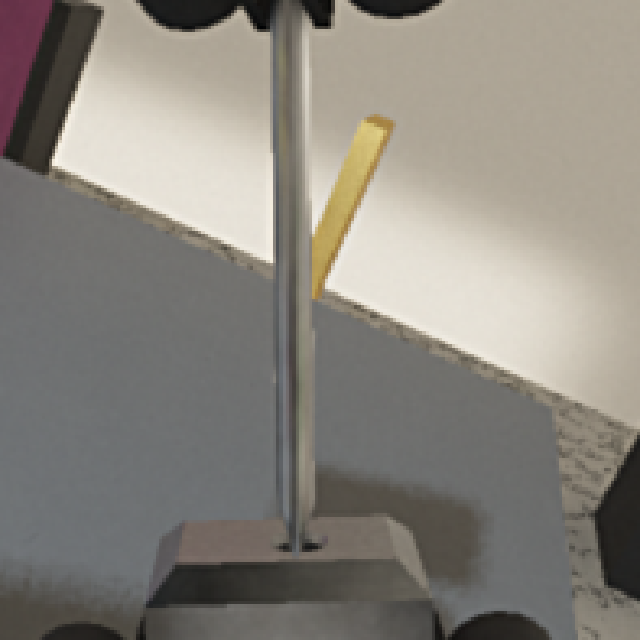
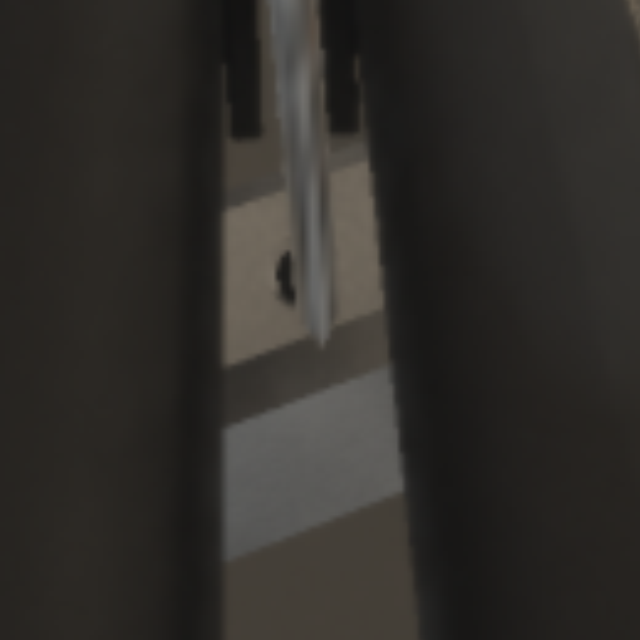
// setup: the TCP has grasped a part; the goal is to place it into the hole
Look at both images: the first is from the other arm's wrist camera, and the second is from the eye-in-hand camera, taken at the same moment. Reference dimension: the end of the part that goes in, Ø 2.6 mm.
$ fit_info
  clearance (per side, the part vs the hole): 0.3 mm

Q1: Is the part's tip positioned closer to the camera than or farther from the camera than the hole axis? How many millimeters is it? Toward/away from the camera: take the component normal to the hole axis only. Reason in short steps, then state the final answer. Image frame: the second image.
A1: The second image: leading end at [320, 344], hole at [301, 270]
The first image: leading end at [296, 556], hole at [298, 541]
Let g be the gap along the axis, d the offset away from the second image's camera, and s the offset to the right in the second image
s ≈ 1.0 mm
In the second image it looks -3.7 mm out along the axis: 0.39 g + 0.92 d - 0.01 s = -3.7
In the first image it looks -1.1 mm out along the axis: 0.93 g + 0.36 d - 0.1 s = -1.1
Solving: g = 0.6 mm, d = -4.3 mm
Answer: Closer, 4.3 mm
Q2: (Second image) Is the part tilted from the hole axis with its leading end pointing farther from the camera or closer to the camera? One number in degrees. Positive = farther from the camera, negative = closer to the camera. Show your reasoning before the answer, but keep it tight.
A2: If it were straight, the part would be seen about 21° from end-on
It's seen about 30° from end-on
Its tail end leans 30 - 21 = 9° farther from the camera, so its leading end points closer to the camera
Answer: -9
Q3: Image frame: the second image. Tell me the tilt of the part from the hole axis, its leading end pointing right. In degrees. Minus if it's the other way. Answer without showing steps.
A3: 1
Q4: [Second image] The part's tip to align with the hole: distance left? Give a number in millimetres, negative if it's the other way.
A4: 1.0
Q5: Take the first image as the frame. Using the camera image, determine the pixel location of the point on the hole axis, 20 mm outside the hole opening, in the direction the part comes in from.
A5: [289, 271]
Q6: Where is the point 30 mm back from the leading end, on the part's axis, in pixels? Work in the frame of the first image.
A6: [290, 120]
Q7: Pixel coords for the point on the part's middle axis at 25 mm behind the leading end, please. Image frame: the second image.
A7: [298, 61]
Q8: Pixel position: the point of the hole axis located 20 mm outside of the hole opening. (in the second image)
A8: [292, 104]
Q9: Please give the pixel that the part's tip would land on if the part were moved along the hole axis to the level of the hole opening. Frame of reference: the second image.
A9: [321, 348]
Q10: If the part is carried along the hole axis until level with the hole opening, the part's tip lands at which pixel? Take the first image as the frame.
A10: [296, 565]
